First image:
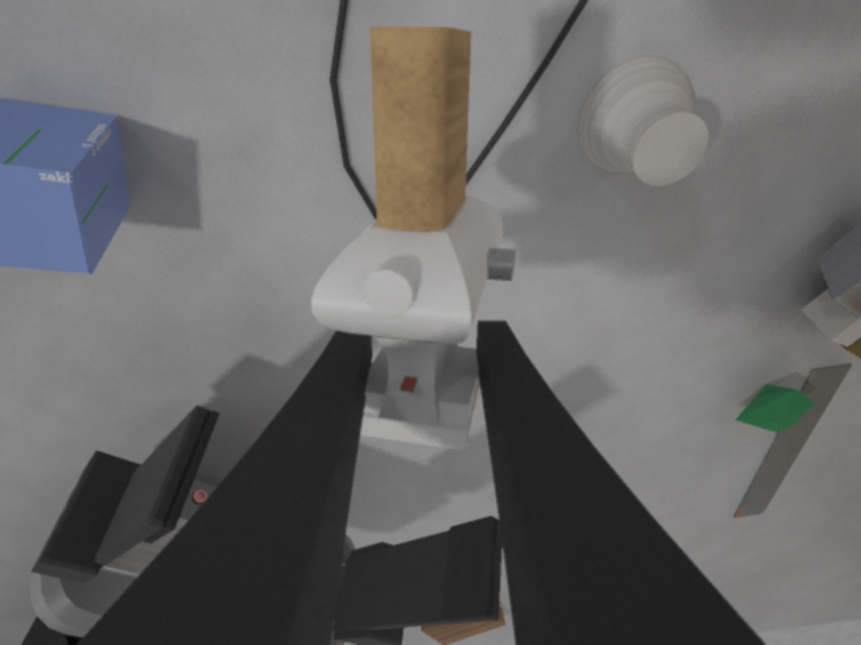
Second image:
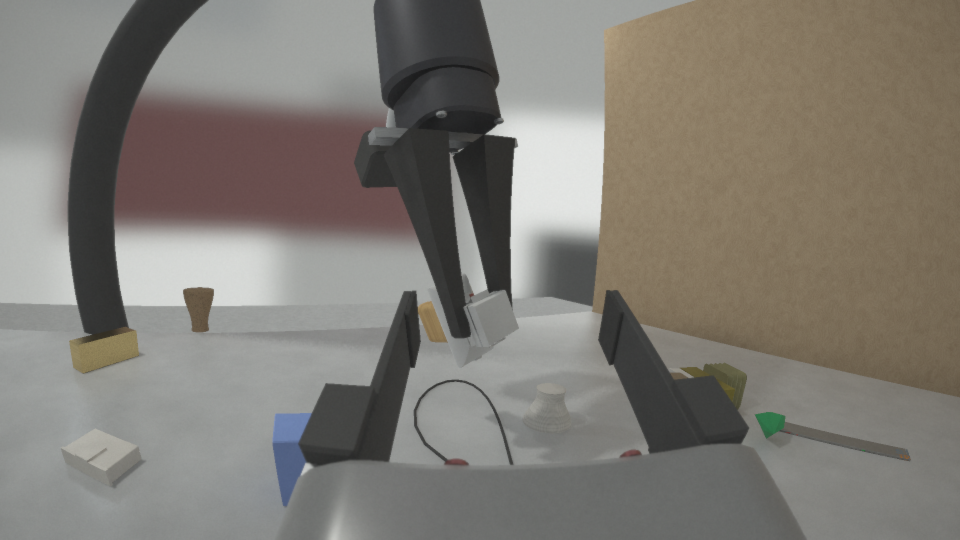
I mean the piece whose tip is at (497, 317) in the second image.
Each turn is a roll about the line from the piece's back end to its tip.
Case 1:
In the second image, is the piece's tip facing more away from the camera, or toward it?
Toward

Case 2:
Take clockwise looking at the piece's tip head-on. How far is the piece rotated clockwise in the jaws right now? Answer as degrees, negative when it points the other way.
-12.5
